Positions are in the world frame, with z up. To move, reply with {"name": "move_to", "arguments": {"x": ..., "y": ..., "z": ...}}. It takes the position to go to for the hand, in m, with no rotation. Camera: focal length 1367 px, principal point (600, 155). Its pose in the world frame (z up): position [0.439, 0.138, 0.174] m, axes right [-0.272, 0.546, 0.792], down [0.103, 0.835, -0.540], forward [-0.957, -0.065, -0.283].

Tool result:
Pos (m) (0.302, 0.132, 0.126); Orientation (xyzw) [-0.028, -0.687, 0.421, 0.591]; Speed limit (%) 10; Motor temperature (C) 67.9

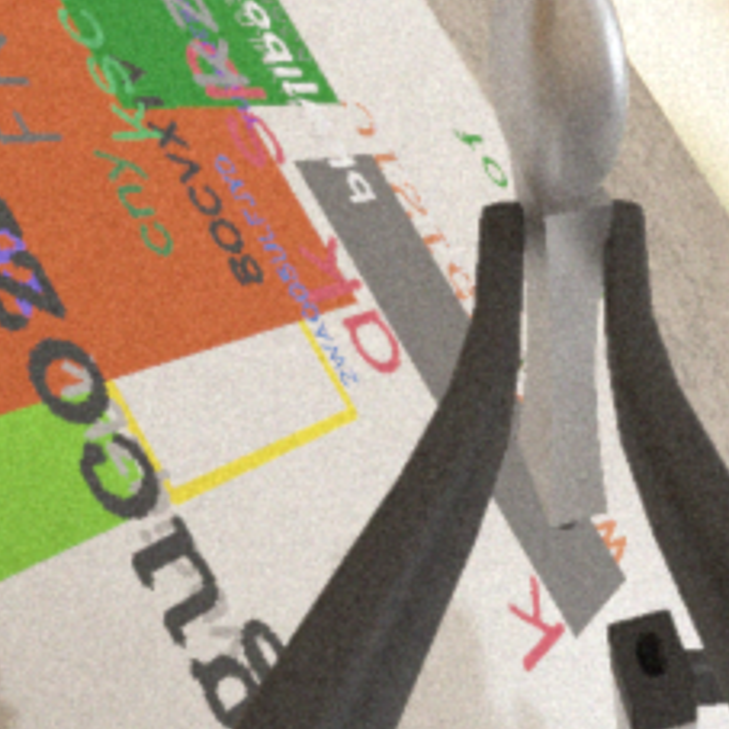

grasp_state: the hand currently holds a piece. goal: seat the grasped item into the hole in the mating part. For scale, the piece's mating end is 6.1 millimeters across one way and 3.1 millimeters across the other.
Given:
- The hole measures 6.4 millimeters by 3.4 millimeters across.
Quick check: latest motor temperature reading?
67.9 C
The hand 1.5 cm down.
{"name": "move_to", "arguments": {"x": 0.302, "y": 0.132, "z": 0.111}}
